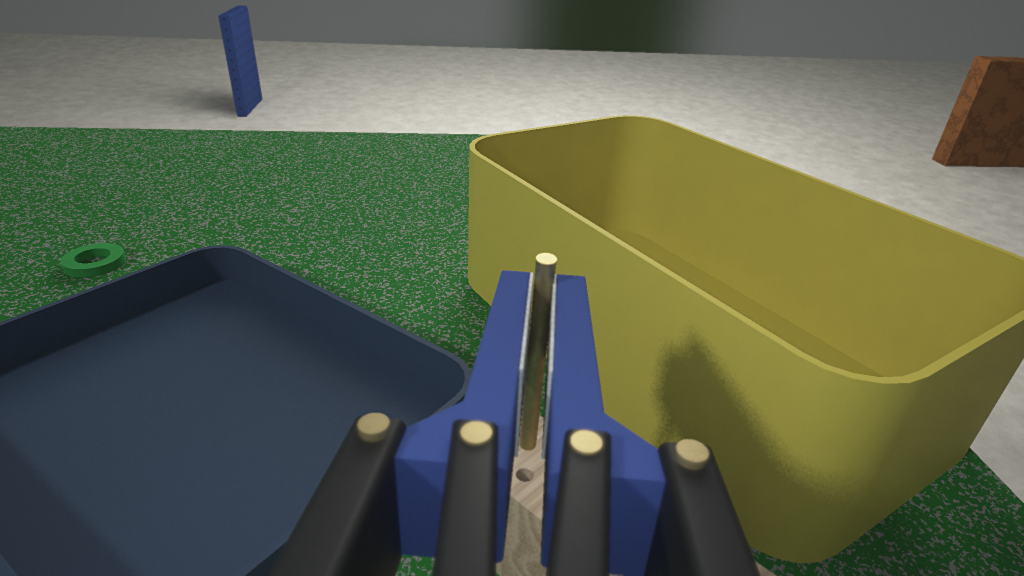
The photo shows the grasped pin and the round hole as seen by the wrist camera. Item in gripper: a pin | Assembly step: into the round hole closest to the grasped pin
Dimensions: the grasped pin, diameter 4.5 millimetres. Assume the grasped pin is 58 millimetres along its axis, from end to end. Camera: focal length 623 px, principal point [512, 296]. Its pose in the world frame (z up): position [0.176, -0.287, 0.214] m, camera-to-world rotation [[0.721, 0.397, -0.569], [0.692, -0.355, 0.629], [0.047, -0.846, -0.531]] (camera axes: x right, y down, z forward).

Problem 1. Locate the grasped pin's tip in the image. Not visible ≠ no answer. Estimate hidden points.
[527, 444]

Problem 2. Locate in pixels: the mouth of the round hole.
[524, 474]

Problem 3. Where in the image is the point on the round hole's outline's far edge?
[525, 467]

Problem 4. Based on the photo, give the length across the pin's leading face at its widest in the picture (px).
17 px

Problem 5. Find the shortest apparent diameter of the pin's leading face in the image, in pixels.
13 px

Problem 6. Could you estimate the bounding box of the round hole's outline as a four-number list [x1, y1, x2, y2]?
[516, 467, 533, 481]

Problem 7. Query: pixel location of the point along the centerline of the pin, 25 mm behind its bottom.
[534, 374]

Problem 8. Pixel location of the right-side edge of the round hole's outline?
[533, 475]

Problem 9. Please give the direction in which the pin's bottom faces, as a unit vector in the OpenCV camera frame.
[-0.06, 0.82, 0.57]

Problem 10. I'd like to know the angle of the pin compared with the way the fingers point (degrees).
85°

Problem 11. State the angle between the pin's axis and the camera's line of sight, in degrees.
42°

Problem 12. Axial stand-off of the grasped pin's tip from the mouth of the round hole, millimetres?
8.9 mm

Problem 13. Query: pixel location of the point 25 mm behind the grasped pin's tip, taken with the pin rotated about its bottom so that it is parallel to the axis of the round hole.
[533, 371]

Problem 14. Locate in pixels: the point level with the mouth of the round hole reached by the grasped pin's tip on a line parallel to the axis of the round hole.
[525, 467]

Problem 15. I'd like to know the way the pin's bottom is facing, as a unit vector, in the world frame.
[-0.04, 0.03, -1.00]

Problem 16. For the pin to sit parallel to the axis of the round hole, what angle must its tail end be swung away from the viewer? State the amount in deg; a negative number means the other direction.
3

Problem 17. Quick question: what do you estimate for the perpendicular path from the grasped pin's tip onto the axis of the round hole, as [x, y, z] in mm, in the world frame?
[1.5, -2.0, 0.0]

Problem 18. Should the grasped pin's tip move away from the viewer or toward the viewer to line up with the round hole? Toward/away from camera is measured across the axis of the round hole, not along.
toward

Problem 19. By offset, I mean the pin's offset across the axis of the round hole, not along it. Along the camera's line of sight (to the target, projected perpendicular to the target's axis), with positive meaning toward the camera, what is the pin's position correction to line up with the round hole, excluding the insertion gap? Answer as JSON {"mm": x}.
{"mm": 2.5}

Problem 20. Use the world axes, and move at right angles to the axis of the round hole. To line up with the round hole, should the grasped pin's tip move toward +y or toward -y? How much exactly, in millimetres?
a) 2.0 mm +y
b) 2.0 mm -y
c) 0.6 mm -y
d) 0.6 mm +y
b

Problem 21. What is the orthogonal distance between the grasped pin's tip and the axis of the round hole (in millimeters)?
2.5 mm
